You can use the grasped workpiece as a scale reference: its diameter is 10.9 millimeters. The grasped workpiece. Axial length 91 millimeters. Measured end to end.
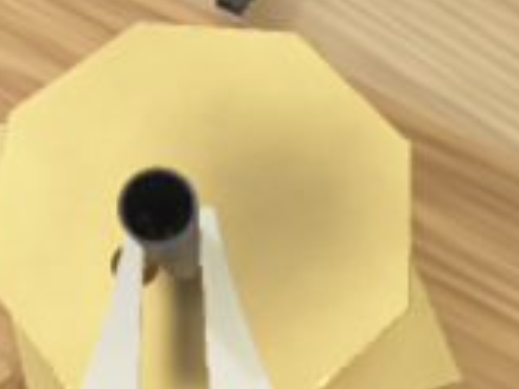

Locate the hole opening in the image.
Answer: (135, 264)
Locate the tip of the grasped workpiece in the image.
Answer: (181, 258)
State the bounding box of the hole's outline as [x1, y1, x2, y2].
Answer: [111, 241, 159, 288]
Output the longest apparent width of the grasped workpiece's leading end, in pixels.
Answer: 42 px
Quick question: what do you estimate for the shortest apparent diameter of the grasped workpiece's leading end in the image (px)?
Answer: 42 px
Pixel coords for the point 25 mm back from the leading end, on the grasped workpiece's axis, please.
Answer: (177, 249)
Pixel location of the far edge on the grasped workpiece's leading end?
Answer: (176, 237)
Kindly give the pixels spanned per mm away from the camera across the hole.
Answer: 3.7
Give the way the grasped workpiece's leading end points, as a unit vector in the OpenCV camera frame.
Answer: [0.04, 0.10, 0.99]
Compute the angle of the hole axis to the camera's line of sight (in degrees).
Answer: 18 degrees
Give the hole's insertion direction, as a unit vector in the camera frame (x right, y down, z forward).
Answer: [0.04, 0.33, 0.94]
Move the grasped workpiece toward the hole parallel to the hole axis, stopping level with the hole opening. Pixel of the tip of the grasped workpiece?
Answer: (181, 260)
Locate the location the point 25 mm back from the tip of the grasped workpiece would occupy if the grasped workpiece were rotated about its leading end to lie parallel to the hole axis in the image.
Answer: (177, 224)
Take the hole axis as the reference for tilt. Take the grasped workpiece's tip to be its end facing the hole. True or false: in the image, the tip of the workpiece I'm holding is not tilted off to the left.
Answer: True
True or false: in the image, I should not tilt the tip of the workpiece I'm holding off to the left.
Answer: False
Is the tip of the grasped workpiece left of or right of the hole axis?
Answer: Right
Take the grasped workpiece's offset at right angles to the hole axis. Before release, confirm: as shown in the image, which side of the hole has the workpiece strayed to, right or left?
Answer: Right
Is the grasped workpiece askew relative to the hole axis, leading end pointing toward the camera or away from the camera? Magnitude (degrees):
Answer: Away, 13 degrees
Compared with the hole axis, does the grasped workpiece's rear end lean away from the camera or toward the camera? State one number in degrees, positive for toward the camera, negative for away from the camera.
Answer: 13
